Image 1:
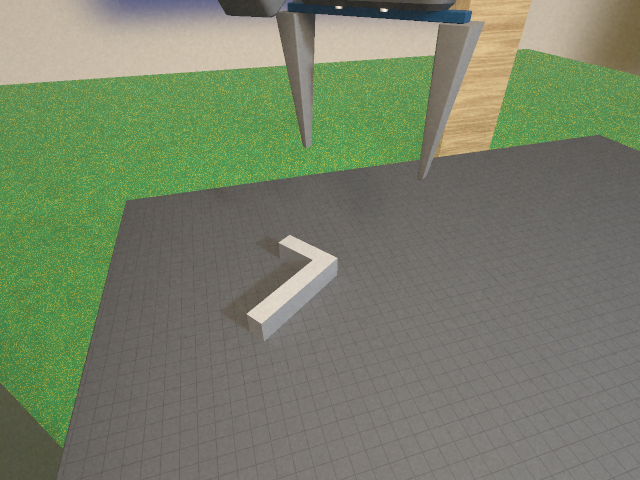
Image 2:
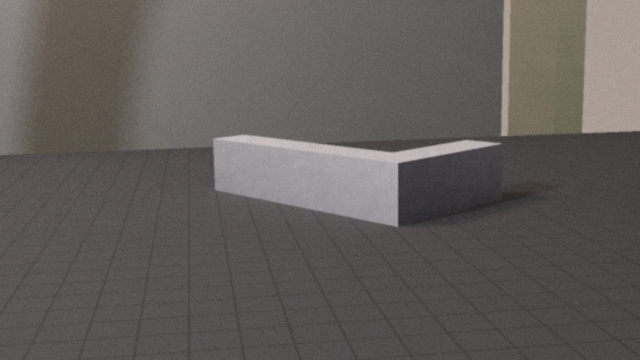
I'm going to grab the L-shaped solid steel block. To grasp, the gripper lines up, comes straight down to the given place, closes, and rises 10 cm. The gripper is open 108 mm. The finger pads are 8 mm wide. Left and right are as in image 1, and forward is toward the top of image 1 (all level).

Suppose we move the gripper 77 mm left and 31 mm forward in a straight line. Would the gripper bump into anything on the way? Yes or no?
No
